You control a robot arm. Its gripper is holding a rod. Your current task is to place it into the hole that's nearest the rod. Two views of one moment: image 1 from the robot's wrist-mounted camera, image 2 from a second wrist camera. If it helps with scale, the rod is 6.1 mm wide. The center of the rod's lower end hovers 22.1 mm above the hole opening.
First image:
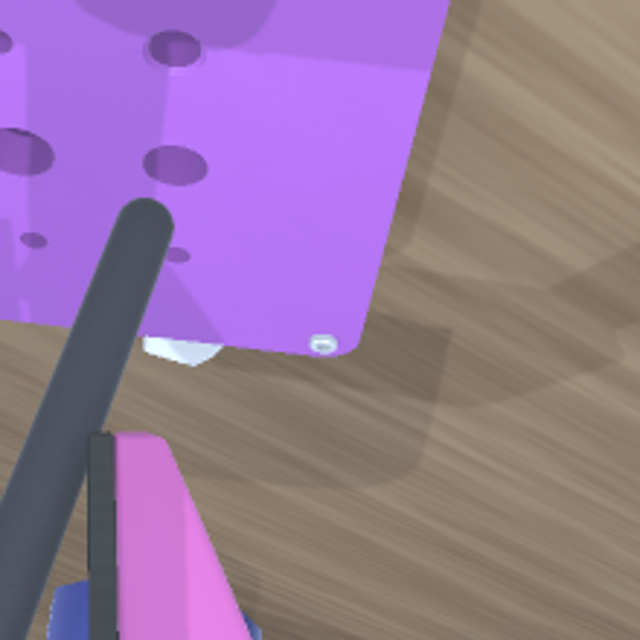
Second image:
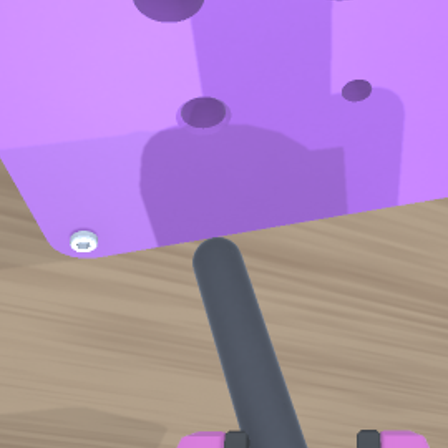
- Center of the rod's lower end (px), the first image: (153, 204)
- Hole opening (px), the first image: (174, 53)
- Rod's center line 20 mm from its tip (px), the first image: (88, 371)
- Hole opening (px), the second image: (203, 116)
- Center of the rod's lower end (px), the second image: (211, 243)
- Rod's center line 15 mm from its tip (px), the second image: (243, 344)
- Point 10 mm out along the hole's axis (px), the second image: (207, 170)
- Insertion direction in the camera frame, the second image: [-0.15, -0.73, 0.67]
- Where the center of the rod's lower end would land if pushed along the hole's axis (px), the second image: (203, 116)
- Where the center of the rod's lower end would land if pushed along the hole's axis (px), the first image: (174, 53)
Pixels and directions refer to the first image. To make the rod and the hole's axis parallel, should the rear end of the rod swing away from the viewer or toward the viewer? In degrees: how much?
Toward, 1 degree
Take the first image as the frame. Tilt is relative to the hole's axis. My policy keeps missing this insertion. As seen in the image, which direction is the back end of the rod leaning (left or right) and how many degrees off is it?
Left, 11 degrees
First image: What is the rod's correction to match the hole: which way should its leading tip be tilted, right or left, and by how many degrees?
Left, 11 degrees
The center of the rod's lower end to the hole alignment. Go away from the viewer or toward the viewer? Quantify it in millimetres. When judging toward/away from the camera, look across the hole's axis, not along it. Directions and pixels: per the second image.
0.0 mm
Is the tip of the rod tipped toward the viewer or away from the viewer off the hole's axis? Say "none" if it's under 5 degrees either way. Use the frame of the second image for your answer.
none
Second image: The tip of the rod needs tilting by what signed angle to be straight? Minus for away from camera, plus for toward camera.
+2°
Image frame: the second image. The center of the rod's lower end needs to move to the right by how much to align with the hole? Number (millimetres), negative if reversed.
0.1
